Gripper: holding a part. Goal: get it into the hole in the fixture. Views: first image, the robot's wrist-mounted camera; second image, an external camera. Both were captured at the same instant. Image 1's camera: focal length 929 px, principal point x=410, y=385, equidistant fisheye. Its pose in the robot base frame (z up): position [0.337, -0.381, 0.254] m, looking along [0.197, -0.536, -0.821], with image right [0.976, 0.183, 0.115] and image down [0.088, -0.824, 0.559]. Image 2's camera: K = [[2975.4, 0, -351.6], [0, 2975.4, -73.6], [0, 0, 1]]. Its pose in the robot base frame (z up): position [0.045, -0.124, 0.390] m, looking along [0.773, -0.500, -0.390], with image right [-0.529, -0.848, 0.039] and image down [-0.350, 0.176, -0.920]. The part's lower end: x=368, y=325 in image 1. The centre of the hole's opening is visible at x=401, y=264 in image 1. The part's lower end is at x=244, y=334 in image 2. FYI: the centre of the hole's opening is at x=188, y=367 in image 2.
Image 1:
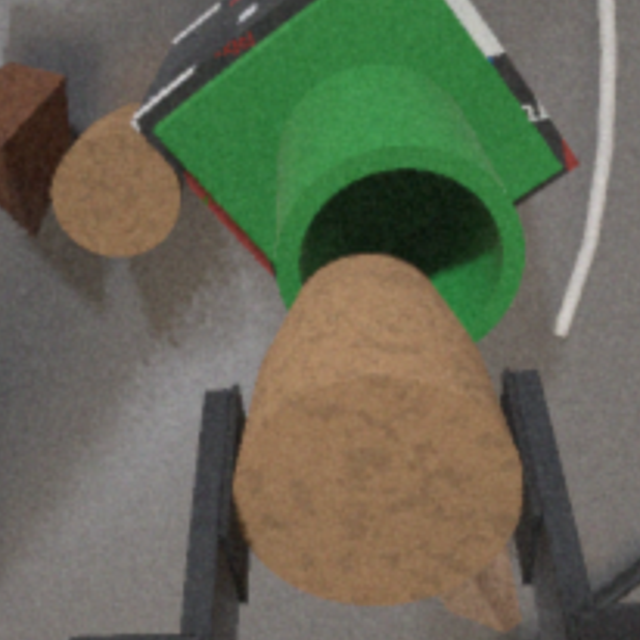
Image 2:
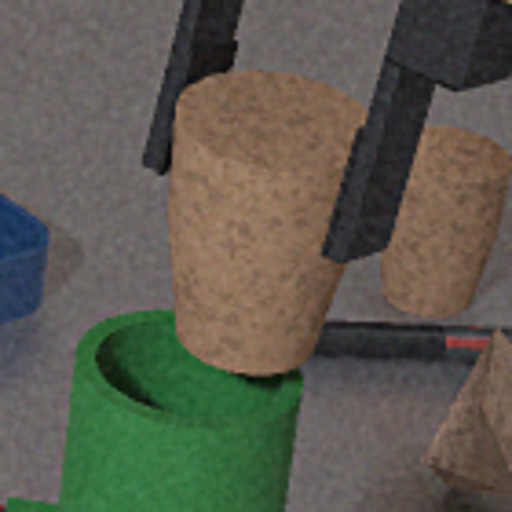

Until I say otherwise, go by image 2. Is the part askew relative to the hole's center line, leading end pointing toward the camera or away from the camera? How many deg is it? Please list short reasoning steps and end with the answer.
Leading end at x=244, y=334
30 mm back along its center line: x=266, y=183
If it were straight, that would be at x=265, y=177
The difference has a component of 5.7 px toward the camera
At about 2.73 px/mm, that's 5.7 / 2.73 = 2.1 mm
Its back end leans asin(2.1 / 30) = 4° that way, so its leading end points away from the camera
Answer: away, 4°
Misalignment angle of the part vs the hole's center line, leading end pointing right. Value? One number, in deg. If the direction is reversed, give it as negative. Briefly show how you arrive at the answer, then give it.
Leading end at x=244, y=334
30 mm back along its center line: x=266, y=183
If it were straight, that would be at x=265, y=177
The difference has a component of 2.0 px right
At about 6.2 px/mm, that's 2.0 / 6.2 = 0.3 mm
Its back end leans asin(0.3 / 30) = 1° that way, so its leading end points left
Answer: -1
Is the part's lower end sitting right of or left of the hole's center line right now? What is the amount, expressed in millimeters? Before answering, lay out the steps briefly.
Leading end at x=244, y=334, hole at x=188, y=367
Gap along the axis ≈ 6.6 mm
Pushed straight in, it lands at x=239, y=368
Its miss has a component of 50.9 px right
Scale that way ≈ 6.01 px/mm
Offset = 50.9 / 6.01 = 8.5 mm
Answer: right, 8.5 mm
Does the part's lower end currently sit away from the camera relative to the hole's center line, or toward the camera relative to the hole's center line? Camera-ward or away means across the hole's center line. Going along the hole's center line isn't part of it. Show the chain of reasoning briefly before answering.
Image 2: leading end at x=244, y=334, hole at x=188, y=367
Image 1: leading end at x=368, y=325, hole at x=401, y=264
Let g be the gap along the axis, d the offset away from image 2's camera, and s the offset to the right in image 2
s ≈ 8.5 mm
In image 2 it looks 6.8 mm out along the axis: 0.86 g + 0.51 d = 6.8
In image 1 it looks 7.7 mm out along the axis: 0.46 g + 0.82 d + 0.33 s = 7.7
Solving: g = 6.5 mm, d = 2.3 mm
Answer: away
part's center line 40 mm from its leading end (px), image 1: x=378, y=489
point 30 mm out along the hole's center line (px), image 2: x=208, y=211
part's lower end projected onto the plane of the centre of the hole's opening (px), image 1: x=364, y=303
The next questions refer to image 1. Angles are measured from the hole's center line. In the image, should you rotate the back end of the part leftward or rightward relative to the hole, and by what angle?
Rightward, 2°
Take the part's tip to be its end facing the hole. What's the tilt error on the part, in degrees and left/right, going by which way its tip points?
2° right
